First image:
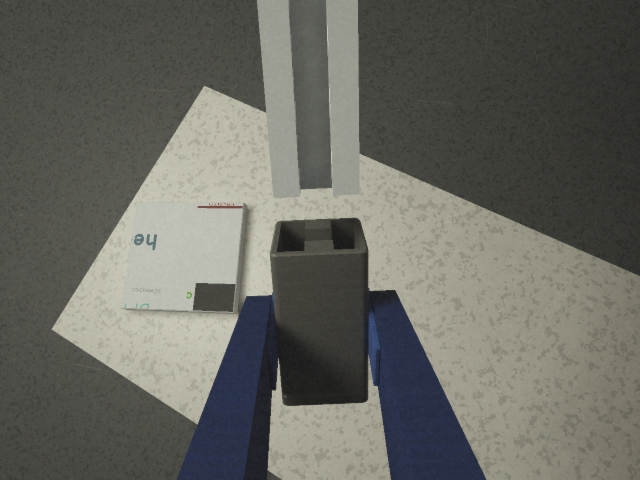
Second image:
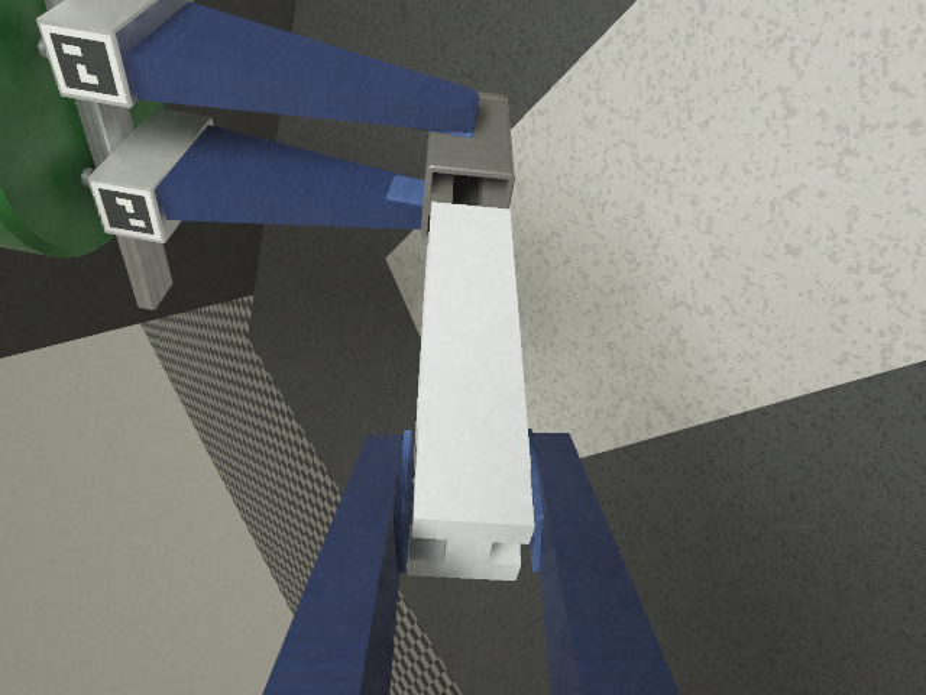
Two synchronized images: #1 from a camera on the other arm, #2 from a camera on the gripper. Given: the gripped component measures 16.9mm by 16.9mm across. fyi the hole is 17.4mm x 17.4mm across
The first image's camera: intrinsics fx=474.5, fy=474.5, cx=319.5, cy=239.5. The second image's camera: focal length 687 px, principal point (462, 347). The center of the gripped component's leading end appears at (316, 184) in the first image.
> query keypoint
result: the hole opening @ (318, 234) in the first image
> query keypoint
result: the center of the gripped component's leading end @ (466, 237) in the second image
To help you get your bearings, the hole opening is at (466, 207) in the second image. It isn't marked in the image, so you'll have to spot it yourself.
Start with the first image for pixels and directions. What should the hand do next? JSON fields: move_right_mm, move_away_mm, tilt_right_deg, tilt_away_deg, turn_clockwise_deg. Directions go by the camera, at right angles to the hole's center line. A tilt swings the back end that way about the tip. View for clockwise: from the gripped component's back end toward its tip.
{"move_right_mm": 0.0, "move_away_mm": 0.0, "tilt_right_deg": 0, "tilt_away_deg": 0, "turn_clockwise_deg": 0}

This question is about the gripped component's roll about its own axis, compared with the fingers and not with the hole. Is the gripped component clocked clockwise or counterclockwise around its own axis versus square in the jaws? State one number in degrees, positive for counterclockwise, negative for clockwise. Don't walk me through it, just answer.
-7
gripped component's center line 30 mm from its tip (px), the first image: (308, 29)
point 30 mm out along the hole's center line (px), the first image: (312, 93)
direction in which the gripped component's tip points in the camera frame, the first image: [0.04, 0.92, 0.39]
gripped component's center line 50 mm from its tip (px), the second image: (467, 412)
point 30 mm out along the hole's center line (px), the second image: (466, 292)
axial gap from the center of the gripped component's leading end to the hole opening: 11.4 mm
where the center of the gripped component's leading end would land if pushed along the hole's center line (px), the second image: (466, 207)
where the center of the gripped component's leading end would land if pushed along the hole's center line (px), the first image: (318, 234)

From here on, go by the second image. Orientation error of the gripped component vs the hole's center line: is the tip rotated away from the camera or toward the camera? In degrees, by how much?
0°
